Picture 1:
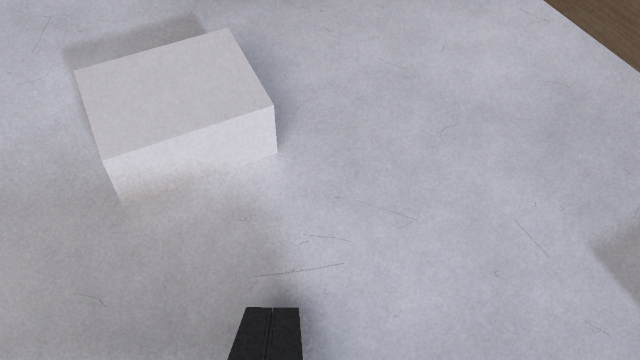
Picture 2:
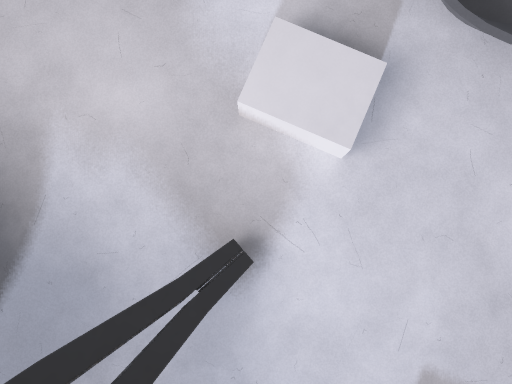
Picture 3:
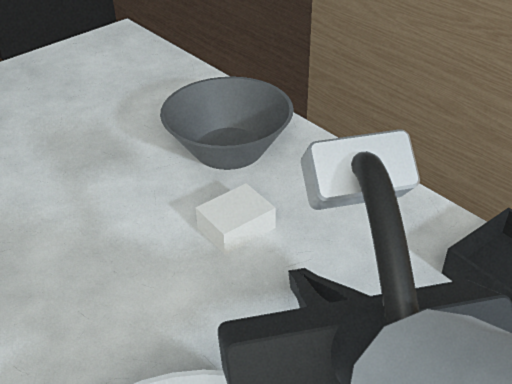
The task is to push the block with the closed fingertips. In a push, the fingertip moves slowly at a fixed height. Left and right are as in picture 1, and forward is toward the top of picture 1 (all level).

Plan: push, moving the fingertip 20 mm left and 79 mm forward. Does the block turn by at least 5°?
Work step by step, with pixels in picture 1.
The push goes from [272, 332] to [221, 98].
In picture 1, it goes mostly up.
The center of mass is at [178, 112]. Projected to the push's height, it's at [180, 121].
The push's line passes right of the center of mass.
Pushing up, right of the center of mass, turns it counterclockwise.
Answer: Yes
